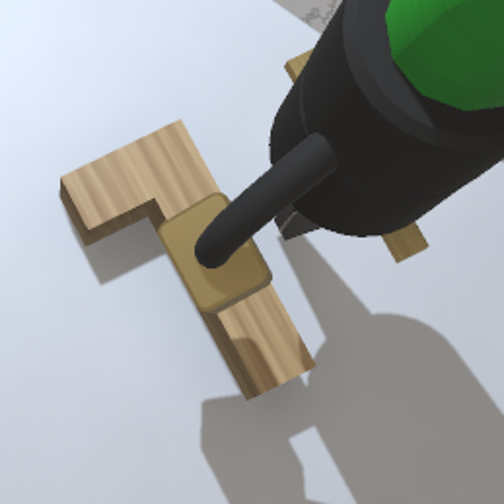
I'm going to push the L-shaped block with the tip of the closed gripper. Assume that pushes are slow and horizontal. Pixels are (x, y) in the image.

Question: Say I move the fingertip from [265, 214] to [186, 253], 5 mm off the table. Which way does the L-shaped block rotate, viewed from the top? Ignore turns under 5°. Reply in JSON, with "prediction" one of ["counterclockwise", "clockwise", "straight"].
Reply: {"prediction": "straight"}

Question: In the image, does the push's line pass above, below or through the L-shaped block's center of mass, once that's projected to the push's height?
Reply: Through it

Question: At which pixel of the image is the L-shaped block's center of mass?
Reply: [191, 247]

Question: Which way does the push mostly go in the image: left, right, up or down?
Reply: left
